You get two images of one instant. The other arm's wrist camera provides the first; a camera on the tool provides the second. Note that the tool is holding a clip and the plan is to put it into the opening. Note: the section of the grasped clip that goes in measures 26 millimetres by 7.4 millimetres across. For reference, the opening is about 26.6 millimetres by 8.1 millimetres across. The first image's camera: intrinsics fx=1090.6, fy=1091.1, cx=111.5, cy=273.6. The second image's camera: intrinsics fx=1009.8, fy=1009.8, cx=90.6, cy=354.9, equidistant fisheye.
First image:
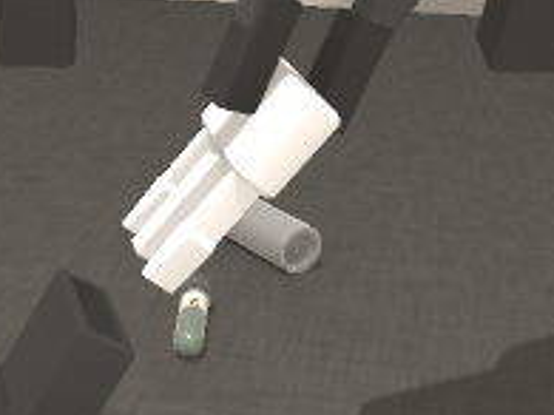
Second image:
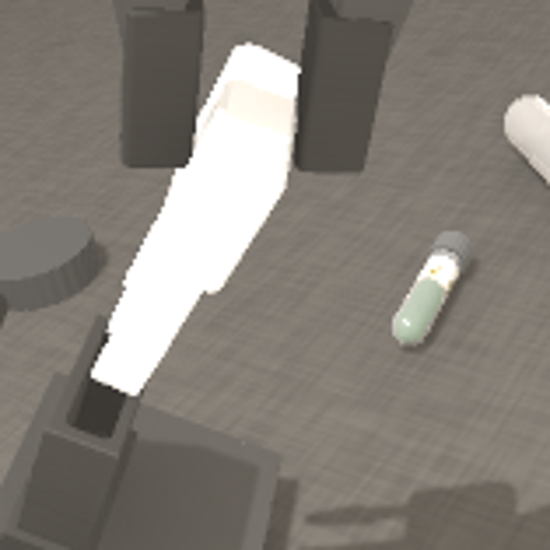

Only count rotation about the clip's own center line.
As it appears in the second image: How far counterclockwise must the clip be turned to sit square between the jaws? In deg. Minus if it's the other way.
15
